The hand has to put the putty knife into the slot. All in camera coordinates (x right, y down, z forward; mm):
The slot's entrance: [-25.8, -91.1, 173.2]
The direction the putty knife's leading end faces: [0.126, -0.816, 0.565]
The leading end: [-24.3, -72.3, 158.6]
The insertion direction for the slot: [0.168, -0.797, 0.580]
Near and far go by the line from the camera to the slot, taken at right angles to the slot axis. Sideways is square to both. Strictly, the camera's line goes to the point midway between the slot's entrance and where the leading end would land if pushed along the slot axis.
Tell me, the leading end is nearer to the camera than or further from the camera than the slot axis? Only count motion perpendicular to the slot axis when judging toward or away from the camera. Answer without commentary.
nearer

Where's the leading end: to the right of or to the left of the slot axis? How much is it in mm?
right, 4.3 mm

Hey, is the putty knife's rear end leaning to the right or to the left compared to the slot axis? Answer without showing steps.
right
